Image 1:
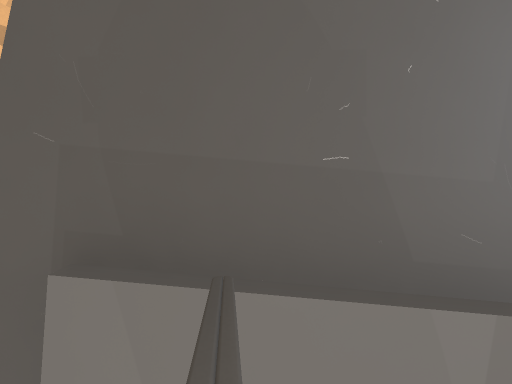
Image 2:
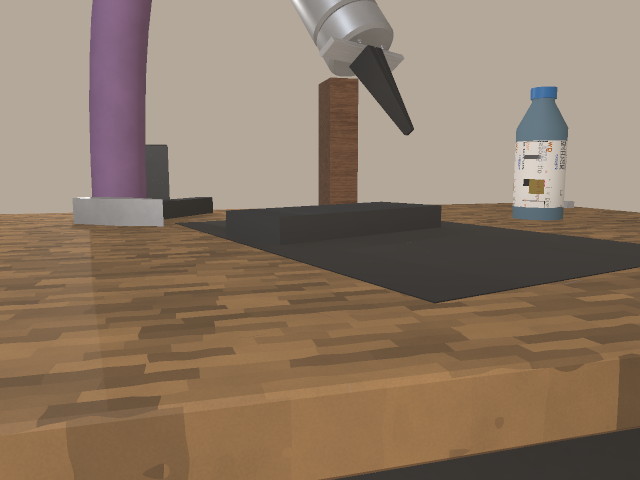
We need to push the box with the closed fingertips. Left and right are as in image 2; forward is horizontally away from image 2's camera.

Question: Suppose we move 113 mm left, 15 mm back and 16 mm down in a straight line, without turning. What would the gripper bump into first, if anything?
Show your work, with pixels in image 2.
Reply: Path of the gripper's tip: (409, 132) to (285, 150)
Height above the table: 94 mm to 78 mm
Nothing is in the way.
Answer: Nothing
